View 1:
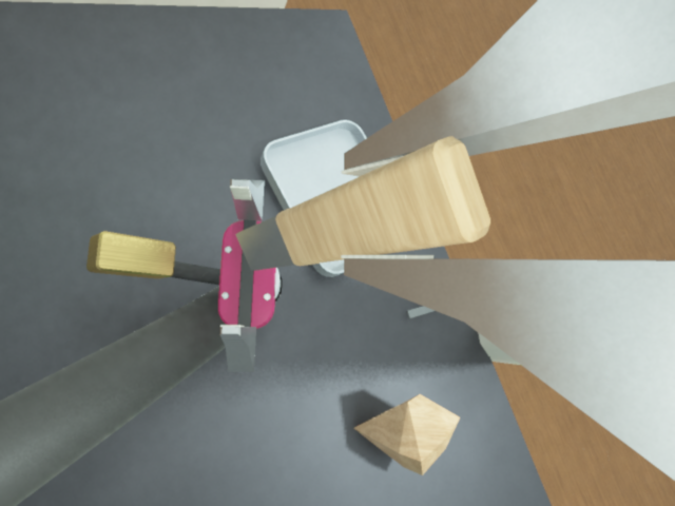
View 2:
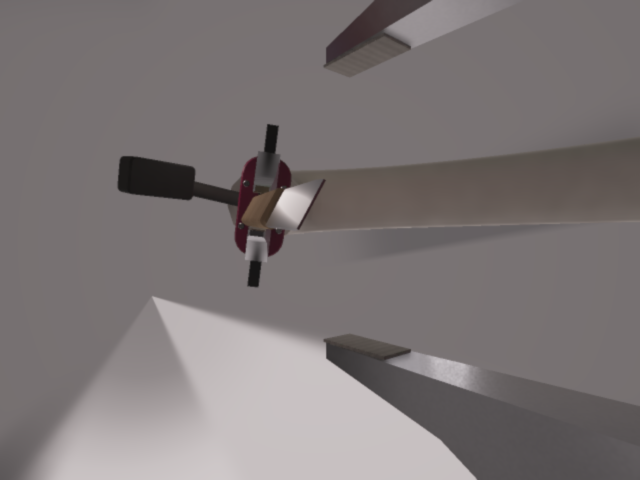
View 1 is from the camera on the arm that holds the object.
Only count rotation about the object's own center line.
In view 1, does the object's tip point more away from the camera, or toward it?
away
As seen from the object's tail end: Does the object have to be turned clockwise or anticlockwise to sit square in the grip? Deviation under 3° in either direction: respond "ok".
clockwise
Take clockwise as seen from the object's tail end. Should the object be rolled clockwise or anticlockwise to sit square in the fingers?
clockwise
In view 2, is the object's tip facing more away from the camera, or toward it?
toward
